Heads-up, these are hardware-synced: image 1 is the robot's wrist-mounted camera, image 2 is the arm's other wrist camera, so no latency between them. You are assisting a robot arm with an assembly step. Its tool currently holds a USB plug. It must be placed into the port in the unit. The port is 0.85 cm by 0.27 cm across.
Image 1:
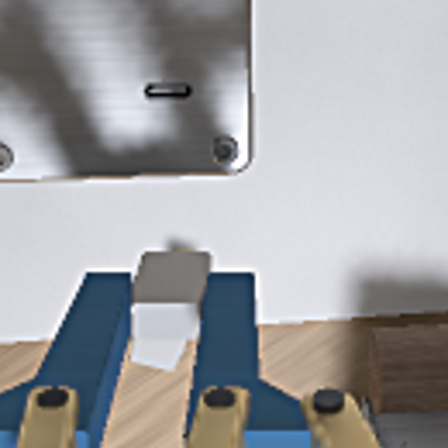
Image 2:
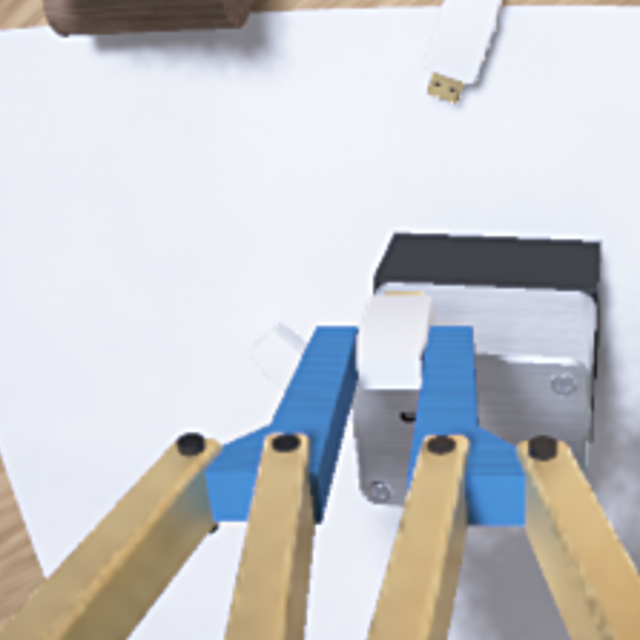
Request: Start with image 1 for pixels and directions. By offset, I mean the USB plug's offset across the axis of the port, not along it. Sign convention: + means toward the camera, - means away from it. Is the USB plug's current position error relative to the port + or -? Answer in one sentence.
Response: The error is -.

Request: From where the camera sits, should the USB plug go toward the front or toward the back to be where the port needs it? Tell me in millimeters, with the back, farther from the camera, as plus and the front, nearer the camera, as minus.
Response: -32.0 mm

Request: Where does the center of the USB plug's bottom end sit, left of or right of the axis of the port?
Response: Right

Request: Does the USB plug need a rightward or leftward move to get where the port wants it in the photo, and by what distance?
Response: Leftward, 1.7 mm

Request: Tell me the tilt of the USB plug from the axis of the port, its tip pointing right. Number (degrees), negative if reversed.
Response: 6

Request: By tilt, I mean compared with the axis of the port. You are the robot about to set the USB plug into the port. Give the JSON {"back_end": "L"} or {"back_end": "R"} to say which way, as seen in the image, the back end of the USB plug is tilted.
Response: {"back_end": "L"}
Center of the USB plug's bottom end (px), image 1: [181, 256]
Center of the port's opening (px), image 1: [167, 91]
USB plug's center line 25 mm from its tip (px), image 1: [168, 310]
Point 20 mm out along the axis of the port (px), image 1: [167, 119]
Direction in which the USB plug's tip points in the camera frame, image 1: [0.00, -0.38, 0.93]
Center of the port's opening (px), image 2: [419, 417]
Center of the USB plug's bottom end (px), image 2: [404, 295]
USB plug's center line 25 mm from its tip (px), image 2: [391, 360]
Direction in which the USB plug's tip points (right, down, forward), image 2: [0.00, -0.49, 0.87]
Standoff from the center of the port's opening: 2.5 mm
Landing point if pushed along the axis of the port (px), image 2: [406, 289]
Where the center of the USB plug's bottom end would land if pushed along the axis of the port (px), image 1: [180, 251]

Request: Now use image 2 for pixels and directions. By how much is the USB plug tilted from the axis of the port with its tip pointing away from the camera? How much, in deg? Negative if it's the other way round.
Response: 2

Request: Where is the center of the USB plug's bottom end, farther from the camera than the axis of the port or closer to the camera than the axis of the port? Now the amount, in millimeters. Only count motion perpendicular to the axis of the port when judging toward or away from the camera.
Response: Closer, 29.9 mm

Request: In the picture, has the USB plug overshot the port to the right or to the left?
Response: It has overshot to the left.

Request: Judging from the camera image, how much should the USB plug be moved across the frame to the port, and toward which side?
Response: 11.5 mm toward the right
